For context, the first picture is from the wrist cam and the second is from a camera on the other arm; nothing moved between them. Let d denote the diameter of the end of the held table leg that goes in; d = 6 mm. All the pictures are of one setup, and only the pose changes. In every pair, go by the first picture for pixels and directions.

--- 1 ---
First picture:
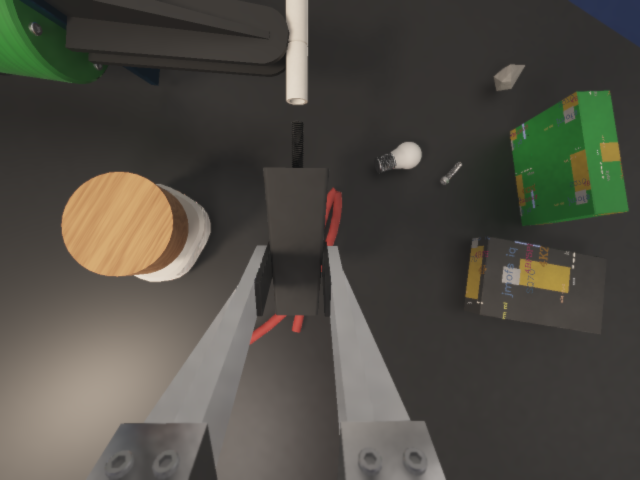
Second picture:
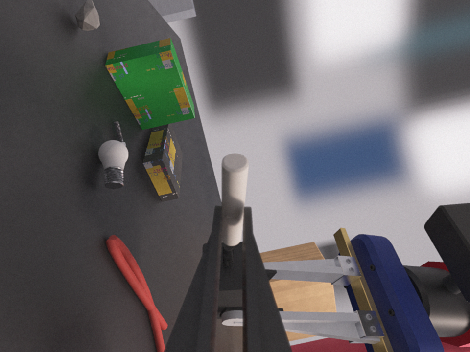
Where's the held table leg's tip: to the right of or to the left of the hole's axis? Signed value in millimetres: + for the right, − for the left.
0.3
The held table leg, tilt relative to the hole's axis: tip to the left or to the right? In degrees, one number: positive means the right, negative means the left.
0.0
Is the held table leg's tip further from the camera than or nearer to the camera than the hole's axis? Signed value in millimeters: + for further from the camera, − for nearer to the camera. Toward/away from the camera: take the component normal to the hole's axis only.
1.3
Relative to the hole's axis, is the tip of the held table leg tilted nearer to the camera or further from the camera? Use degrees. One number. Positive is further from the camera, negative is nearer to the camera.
0.0
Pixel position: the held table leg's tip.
[297, 122]
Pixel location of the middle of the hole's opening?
[297, 101]

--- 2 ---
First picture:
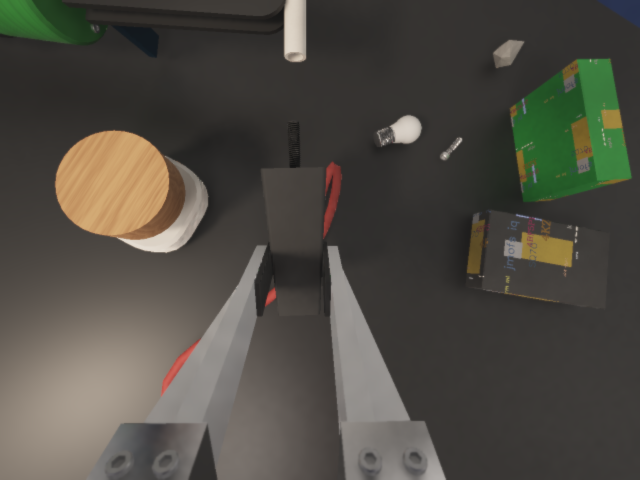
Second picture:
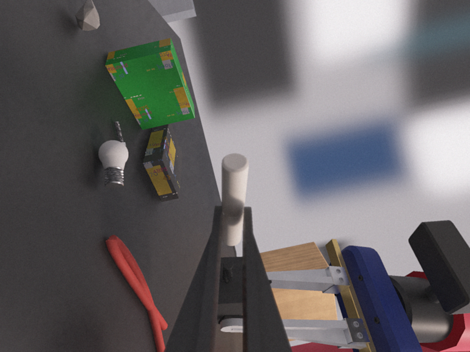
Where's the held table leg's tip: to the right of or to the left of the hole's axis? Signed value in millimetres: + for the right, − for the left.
-0.9
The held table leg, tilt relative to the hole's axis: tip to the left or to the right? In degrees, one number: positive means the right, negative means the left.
-2.0
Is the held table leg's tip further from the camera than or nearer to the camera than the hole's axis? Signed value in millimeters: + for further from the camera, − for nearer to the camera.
1.0
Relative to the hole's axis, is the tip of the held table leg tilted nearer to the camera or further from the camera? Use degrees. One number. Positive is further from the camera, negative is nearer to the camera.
-0.9
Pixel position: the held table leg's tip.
[293, 122]
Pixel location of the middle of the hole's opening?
[295, 57]
